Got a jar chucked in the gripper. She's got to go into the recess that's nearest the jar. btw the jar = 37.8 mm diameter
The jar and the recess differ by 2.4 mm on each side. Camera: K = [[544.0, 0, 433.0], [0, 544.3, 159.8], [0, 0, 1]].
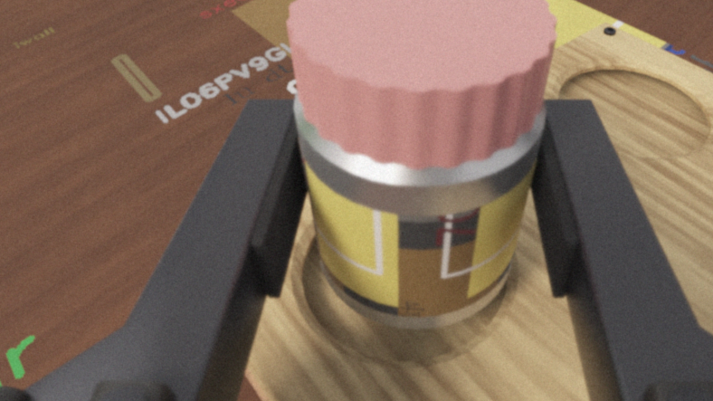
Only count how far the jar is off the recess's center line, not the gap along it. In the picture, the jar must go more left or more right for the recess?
More left

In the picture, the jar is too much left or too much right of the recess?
Too much right
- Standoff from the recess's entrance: 5.1 mm
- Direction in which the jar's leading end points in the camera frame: [-0.04, 0.73, 0.69]
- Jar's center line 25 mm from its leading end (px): [419, 156]
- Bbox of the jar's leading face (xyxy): [331, 186, 500, 324]
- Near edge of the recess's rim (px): [403, 357]
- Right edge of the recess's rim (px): [508, 261]
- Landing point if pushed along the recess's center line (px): [416, 263]
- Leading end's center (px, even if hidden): [416, 247]

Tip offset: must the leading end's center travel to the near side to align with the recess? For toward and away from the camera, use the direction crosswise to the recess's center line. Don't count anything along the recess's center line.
No

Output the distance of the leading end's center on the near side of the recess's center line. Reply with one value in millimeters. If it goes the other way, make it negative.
0.8
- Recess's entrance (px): [406, 259]

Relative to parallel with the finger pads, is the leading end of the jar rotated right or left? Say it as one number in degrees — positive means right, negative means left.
-2
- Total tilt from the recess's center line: 0°
